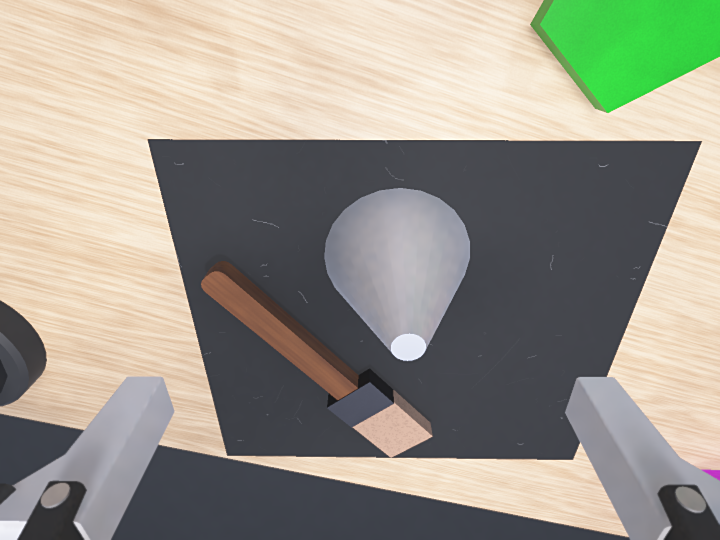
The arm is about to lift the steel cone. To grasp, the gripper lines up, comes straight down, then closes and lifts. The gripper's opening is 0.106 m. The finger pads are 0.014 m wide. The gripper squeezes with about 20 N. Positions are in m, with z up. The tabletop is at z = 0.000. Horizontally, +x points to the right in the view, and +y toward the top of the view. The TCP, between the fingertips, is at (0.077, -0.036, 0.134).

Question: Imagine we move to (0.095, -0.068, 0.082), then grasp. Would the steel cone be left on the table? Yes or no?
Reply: Yes

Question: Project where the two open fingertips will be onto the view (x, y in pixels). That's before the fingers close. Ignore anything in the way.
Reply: (281, 356) and (541, 356)
